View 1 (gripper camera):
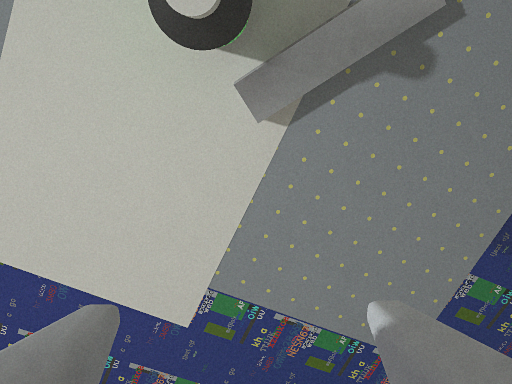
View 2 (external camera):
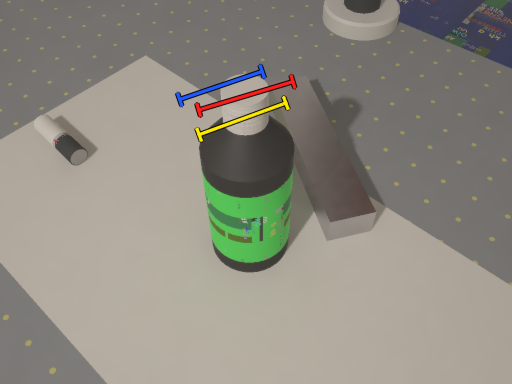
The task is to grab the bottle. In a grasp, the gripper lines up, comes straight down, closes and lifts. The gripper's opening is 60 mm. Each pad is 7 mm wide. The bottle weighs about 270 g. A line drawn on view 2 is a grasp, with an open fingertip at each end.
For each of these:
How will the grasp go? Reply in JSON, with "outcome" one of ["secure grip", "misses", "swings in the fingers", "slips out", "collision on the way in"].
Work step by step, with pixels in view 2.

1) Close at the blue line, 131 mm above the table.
Open fingertips: (179, 99) and (262, 71)
Way in: clear.
Between the pads: nothing. They close 20 mm to the side of it.
Answer: {"outcome": "misses"}
